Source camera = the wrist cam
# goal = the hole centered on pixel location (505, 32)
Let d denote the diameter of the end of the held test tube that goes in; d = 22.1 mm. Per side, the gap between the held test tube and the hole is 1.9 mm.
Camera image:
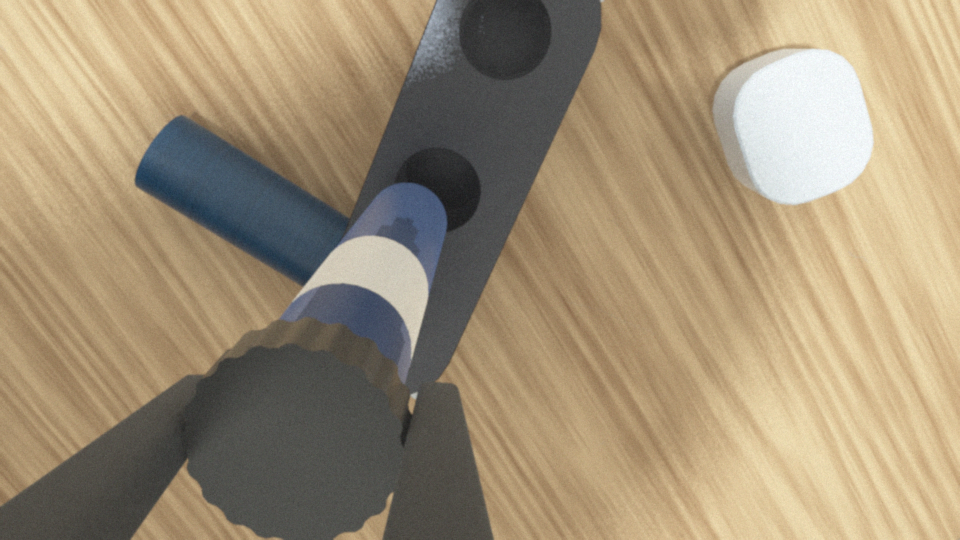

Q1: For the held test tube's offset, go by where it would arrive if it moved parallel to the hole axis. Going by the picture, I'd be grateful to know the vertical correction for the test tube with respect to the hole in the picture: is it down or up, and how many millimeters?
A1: Up, 50.5 mm
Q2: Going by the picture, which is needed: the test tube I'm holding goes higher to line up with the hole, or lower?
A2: higher
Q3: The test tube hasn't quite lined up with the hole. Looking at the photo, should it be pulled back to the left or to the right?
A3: It should be pulled back to the right.
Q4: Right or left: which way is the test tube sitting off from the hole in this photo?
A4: left
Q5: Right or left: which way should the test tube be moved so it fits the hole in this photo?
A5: right
